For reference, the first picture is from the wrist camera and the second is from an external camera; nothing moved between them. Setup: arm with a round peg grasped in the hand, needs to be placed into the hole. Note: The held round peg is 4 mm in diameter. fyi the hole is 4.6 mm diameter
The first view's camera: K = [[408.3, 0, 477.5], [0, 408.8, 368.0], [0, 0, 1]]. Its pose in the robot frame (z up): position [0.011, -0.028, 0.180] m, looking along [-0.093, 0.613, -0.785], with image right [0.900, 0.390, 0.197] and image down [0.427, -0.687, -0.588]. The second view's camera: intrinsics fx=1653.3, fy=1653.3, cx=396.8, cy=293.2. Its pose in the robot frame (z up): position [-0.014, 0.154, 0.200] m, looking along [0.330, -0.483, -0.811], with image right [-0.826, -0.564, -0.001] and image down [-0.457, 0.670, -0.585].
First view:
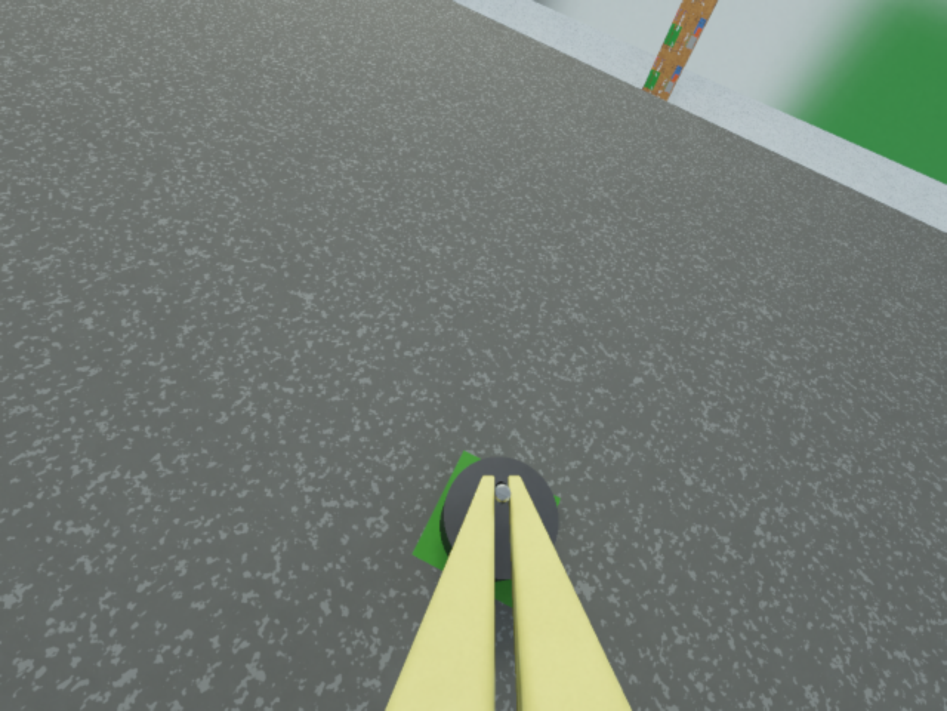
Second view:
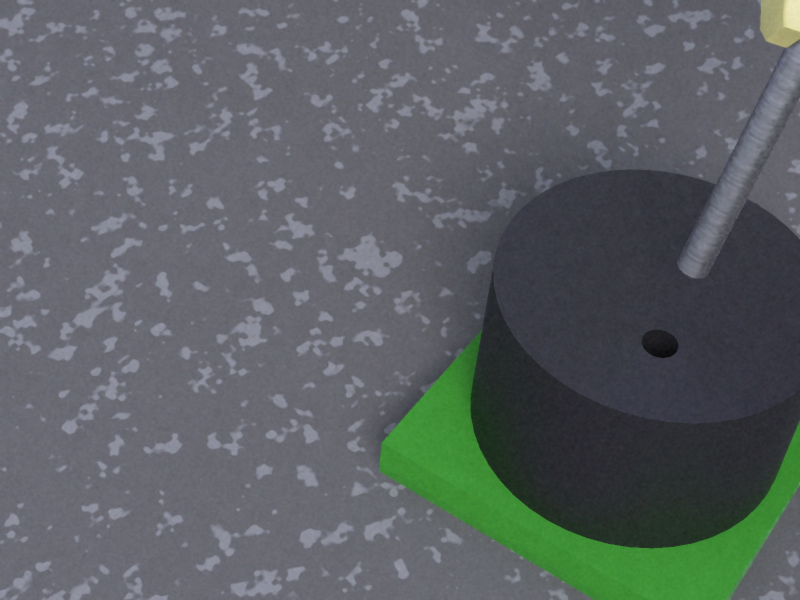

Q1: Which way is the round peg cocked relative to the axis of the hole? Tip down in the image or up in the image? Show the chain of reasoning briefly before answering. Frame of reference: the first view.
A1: Tip at (500,499)
50 mm back along its center line: (502,494)
If it were straight, that would be at (536,457)
The difference has a component of 35.8 px down in the image
At about 3.98 px/mm, that's 35.8 / 3.98 = 9.0 mm
Its back end leans asin(9.0 / 50) = 10° that way, so its tip points up in the image
Answer: Up

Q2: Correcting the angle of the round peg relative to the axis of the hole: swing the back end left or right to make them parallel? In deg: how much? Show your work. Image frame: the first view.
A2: Tip at (500,499)
50 mm back along its center line: (502,494)
If it were straight, that would be at (536,457)
The difference has a component of 35.1 px left
At about 3.89 px/mm, that's 35.1 / 3.89 = 9.0 mm
Its back end leans asin(9.0 / 50) = 10° that way, so its tip points right
Answer: Right, 10 degrees

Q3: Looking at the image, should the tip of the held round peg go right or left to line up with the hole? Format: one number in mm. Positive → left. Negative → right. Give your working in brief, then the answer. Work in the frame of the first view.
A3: Tip at (500,499), hole at (501,487)
Gap along the axis ≈ 7.5 mm
Pushed straight in, it lands at (496,503)
Its miss has a component of 5.2 px left
Scale that way ≈ 2.58 px/mm
Offset = 5.2 / 2.58 = 2.0 mm
Answer: -2.0

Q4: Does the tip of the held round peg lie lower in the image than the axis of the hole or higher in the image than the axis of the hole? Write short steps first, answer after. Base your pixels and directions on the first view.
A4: Tip at (500,499), hole at (501,487)
Gap along the axis ≈ 7.5 mm
Pushed straight in, it lands at (496,503)
Its miss has a component of 15.9 px down in the image
Scale that way ≈ 2.68 px/mm
Offset = 15.9 / 2.68 = 5.9 mm
Answer: Lower

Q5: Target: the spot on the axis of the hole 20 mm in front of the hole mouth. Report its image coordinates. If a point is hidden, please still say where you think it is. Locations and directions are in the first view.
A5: (512,473)

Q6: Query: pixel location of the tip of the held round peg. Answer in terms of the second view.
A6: (690,270)

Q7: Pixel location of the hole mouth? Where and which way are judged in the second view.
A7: (659,343)

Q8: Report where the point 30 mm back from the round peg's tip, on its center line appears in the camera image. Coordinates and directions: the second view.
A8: (795,67)

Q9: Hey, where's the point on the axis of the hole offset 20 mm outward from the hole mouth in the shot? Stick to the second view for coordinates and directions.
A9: (693,230)

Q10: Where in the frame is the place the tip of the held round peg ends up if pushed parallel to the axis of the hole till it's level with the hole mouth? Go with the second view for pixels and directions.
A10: (678,311)
